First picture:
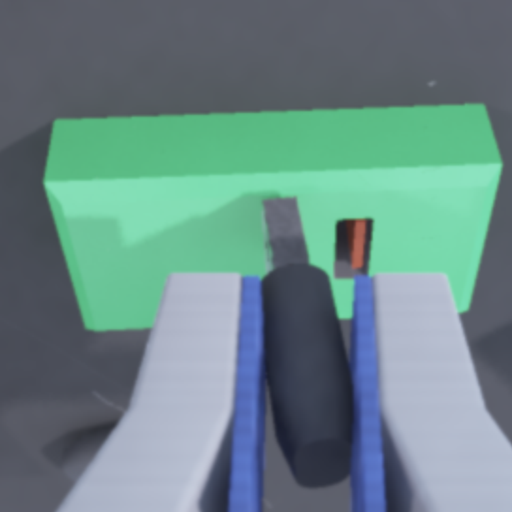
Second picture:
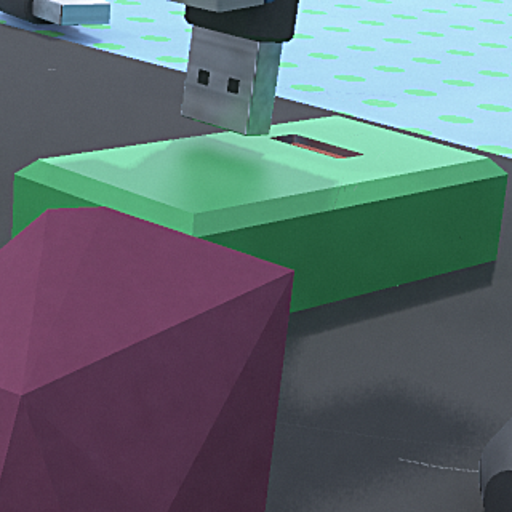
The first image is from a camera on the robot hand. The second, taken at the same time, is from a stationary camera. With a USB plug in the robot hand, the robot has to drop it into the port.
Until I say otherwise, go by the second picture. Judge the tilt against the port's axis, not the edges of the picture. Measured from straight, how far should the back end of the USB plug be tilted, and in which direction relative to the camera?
3°, toward the camera
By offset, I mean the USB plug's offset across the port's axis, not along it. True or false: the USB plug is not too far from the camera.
True
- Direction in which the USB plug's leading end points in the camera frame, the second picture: [-0.14, 0.94, 0.30]
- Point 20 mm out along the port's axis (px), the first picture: [369, 373]
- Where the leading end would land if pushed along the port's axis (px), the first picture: [279, 216]
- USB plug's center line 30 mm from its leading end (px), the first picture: [317, 434]
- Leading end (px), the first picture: [280, 228]
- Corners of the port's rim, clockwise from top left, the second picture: [267, 137], [294, 133], [365, 154], [339, 159]
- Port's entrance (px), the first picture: [352, 249]
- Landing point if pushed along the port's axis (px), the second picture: [223, 142]
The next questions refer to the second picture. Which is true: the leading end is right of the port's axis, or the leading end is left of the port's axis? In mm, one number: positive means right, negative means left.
-12
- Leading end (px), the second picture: [224, 125]
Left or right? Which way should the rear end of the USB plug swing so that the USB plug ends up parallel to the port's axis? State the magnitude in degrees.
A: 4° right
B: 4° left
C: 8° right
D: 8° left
B
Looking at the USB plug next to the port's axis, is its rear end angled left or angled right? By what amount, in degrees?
Right, 4°
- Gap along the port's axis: 2 mm
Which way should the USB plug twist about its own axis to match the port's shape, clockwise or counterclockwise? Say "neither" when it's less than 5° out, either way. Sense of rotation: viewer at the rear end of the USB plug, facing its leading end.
neither
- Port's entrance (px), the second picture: [316, 146]
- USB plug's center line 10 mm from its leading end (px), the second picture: [235, 47]
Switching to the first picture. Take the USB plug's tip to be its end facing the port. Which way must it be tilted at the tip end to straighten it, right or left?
right
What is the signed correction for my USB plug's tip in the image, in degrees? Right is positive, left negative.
5°
